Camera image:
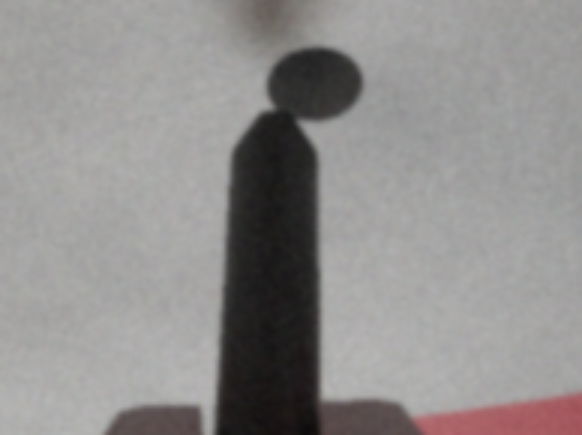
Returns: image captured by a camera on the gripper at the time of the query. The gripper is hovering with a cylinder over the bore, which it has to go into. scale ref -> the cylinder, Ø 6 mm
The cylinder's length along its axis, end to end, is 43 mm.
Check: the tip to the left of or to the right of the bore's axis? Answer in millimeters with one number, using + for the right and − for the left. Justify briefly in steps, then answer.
Tip at [275, 125], bore at [314, 85]
Gap along the axis ≈ 4.4 mm
Pushed straight in, it lands at [273, 85]
Its miss has a component of 41.6 px to the left
Scale that way ≈ 13.79 px/mm
Offset = 41.6 / 13.79 = 3.0 mm
Final answer: -3.0
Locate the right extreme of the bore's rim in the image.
[363, 81]
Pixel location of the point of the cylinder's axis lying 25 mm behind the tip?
[267, 420]
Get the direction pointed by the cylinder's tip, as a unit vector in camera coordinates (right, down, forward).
[0.06, -0.60, 0.80]
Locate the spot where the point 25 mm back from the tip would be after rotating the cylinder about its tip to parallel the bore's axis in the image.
[289, 420]
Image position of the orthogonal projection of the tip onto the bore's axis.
[318, 125]
